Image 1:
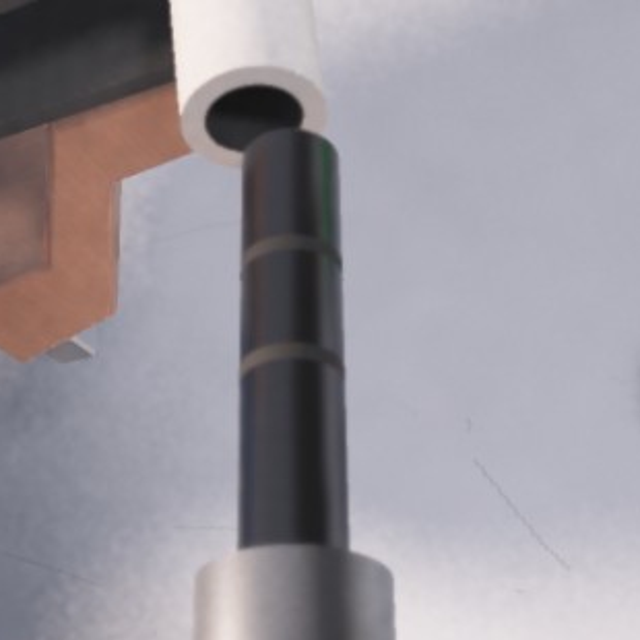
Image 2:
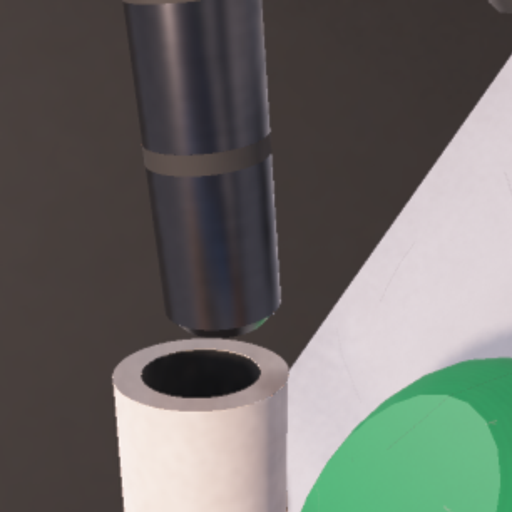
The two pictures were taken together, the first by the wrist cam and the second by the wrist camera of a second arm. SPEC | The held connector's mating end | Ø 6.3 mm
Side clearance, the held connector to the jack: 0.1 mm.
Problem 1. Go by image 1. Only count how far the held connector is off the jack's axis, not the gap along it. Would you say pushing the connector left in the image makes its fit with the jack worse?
No
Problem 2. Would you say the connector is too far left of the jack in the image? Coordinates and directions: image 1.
No
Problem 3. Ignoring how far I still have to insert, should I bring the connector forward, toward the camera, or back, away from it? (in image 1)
I should bring it forward.
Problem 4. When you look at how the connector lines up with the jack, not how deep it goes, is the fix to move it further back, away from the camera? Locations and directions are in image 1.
No
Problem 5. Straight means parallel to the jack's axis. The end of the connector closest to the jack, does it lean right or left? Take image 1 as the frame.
It leans right.
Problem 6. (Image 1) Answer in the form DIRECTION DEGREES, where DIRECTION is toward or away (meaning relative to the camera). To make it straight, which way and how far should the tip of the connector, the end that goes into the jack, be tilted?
toward 2
